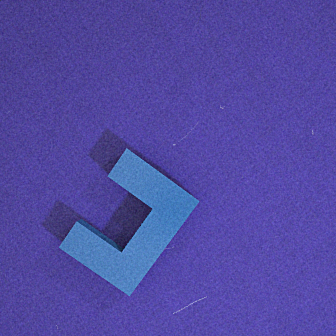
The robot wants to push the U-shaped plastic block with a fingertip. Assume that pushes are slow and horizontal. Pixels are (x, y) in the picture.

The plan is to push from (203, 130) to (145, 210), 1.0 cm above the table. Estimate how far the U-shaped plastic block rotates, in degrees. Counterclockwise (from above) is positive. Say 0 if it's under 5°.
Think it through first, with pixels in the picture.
In the picture, it goes mostly down.
The center of mass is at (134, 227).
The push's line passes through the center of mass.
Pushing down, through the center of mass, slides it with almost no turn.
Answer: 0
